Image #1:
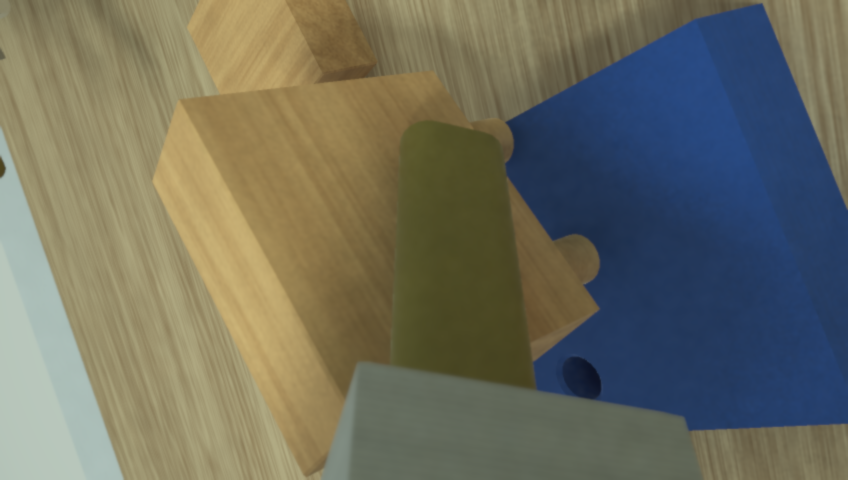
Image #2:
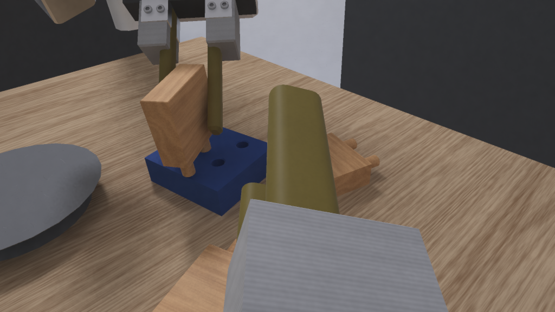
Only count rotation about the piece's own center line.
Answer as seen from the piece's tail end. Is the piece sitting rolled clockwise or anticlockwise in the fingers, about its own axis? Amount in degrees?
15 degrees clockwise

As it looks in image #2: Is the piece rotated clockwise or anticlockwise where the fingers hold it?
Clockwise

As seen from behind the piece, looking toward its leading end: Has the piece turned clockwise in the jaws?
Yes

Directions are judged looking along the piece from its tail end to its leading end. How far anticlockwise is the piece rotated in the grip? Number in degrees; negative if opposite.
-15
